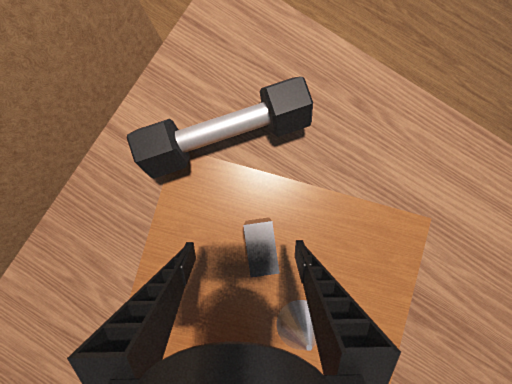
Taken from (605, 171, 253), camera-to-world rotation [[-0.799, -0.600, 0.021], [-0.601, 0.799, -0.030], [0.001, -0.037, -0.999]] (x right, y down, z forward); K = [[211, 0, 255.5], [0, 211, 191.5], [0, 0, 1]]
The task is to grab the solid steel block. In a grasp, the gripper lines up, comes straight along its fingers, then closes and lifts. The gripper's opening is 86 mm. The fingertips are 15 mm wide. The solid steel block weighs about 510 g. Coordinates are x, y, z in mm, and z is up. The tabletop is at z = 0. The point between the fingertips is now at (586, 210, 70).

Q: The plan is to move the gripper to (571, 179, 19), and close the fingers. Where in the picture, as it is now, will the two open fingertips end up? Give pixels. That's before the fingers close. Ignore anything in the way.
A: (236, 225) and (314, 223)

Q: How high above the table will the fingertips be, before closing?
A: 19 mm

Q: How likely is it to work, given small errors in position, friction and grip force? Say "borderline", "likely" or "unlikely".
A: likely
